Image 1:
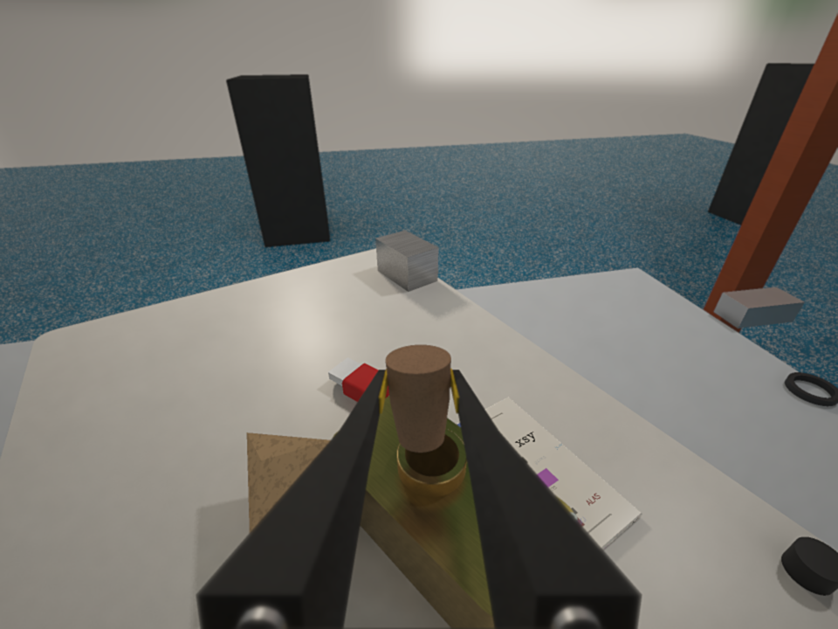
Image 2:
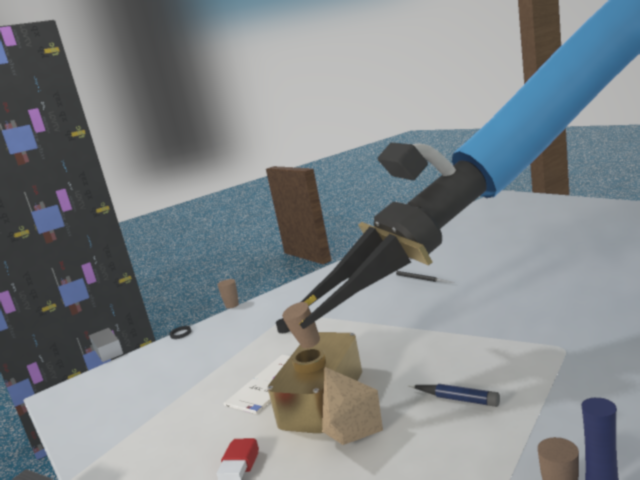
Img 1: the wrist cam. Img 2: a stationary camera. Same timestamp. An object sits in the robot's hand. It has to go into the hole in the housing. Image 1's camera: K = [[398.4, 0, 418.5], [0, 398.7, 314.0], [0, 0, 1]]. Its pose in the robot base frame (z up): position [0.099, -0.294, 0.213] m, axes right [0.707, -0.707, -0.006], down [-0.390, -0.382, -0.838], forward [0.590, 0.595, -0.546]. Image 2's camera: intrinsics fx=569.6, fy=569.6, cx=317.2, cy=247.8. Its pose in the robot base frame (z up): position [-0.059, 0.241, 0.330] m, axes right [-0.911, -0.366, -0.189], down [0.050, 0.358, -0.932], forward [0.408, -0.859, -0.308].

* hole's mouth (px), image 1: (431, 452)
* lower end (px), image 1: (421, 437)
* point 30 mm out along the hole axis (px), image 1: (432, 408)
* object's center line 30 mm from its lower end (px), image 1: (419, 377)
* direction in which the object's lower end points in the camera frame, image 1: [0.04, 0.94, 0.34]
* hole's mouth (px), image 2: (308, 355)
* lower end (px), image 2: (310, 341)
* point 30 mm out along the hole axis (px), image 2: (302, 329)
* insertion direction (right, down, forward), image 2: [0.19, 0.93, 0.31]
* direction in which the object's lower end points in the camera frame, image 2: [0.38, 0.83, 0.40]
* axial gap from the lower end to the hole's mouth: 16 mm
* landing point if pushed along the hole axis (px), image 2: (313, 356)
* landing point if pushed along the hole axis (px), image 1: (421, 460)

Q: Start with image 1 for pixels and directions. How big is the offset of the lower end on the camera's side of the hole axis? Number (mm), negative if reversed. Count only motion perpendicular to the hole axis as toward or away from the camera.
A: 4

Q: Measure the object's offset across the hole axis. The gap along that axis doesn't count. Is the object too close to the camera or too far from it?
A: Too close

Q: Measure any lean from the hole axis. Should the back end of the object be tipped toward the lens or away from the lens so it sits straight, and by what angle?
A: Toward the lens, 13°

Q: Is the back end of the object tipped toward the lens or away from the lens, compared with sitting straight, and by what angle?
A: Away from the lens, 13°

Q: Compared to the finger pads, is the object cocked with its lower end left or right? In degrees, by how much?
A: right, 2°

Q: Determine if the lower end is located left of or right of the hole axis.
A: left

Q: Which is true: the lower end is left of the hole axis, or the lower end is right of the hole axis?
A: left

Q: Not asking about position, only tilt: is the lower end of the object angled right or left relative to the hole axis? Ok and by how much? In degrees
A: right, 2°

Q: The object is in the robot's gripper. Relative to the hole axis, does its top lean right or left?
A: left
